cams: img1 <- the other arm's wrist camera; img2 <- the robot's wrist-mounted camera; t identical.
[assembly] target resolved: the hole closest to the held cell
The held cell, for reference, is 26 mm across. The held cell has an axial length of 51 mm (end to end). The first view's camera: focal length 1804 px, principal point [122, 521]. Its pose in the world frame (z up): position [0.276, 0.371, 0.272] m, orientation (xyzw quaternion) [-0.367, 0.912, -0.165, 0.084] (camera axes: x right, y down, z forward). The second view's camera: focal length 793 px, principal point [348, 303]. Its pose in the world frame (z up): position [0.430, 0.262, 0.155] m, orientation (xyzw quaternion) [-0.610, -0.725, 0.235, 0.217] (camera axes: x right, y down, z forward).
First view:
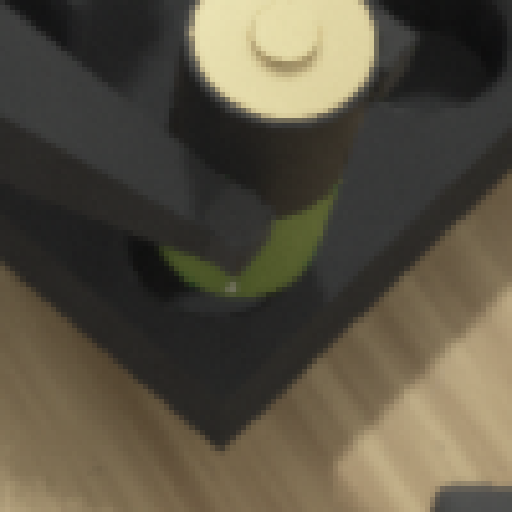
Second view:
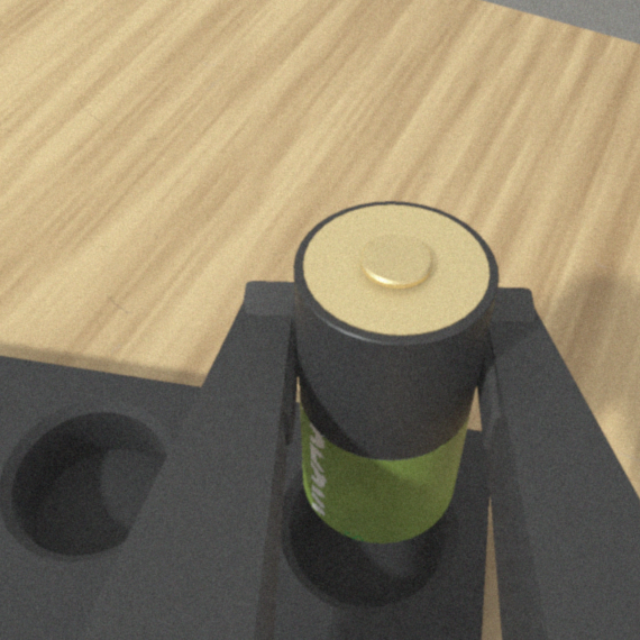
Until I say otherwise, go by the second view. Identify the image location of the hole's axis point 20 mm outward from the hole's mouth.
[375, 473]

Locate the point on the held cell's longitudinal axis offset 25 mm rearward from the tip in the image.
[386, 385]

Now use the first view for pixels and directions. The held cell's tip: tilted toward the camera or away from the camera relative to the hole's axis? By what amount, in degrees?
3 degrees away

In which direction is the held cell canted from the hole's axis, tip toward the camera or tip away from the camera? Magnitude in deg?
3 degrees away

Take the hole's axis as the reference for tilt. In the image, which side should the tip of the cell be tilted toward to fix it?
Right

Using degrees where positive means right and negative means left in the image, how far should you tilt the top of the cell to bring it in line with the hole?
-5°

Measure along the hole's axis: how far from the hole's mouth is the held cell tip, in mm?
9.4 mm

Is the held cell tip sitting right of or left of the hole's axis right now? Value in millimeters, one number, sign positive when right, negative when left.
3.5

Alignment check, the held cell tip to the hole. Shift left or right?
left

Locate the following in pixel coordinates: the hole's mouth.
[214, 231]

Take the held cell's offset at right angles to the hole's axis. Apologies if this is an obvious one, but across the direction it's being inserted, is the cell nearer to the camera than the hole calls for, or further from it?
nearer

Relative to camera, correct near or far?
Far

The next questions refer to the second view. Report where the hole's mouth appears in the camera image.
[368, 522]

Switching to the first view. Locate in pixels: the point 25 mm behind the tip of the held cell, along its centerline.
[258, 138]

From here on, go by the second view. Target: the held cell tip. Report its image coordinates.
[378, 473]

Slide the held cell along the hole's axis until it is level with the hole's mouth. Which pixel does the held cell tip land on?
[375, 496]

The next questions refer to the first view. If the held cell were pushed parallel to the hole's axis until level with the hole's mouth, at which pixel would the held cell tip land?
[235, 252]

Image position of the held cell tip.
[236, 221]

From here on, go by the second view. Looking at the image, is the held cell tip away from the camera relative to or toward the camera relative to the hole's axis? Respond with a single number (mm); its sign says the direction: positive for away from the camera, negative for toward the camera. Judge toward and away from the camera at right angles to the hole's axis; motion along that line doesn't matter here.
5.1

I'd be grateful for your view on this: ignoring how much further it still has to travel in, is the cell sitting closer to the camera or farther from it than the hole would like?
farther

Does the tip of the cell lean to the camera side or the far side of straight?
It leans to the camera side, by 6°.

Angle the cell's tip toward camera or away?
away

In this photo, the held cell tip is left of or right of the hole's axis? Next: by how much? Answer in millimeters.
0.6 mm right
